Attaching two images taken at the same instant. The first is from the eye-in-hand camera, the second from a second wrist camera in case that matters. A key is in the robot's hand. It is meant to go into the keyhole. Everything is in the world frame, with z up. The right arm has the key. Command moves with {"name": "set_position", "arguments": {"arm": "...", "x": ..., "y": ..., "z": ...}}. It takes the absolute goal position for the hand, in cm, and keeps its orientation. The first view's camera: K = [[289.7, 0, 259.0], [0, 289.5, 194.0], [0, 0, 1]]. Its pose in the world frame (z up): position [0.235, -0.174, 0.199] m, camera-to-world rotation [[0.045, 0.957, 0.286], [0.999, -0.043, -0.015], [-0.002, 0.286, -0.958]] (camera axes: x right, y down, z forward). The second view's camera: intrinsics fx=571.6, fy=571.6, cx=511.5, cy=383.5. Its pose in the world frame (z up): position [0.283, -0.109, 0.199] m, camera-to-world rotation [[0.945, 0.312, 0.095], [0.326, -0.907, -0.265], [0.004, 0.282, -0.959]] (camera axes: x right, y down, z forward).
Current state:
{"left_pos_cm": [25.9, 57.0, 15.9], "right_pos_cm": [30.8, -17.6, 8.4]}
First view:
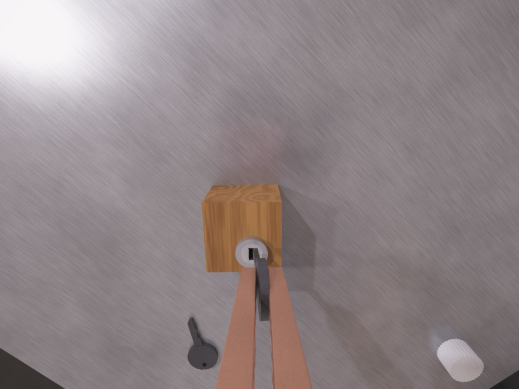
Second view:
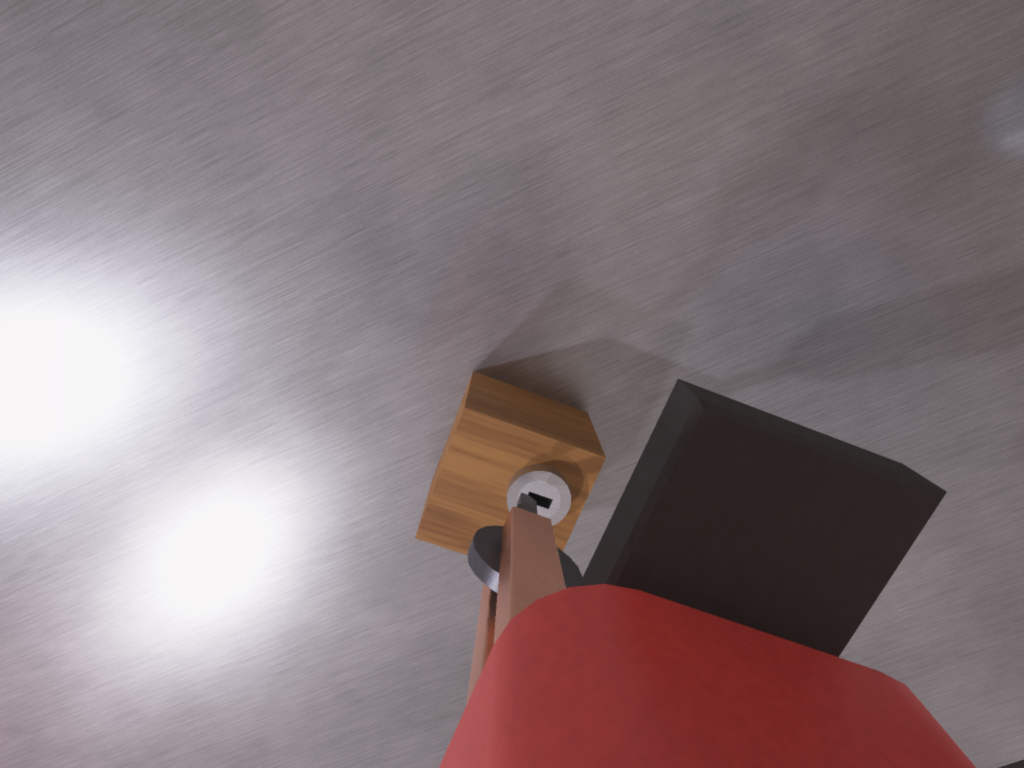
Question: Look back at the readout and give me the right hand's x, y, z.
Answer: [30.8, -17.6, 8.4]
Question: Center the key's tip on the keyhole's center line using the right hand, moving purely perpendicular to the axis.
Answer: {"name": "set_position", "arguments": {"arm": "right", "x": 31.4, "y": -17.9, "z": 8.4}}
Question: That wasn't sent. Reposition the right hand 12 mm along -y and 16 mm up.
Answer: {"name": "set_position", "arguments": {"arm": "right", "x": 30.8, "y": -18.8, "z": 10.0}}
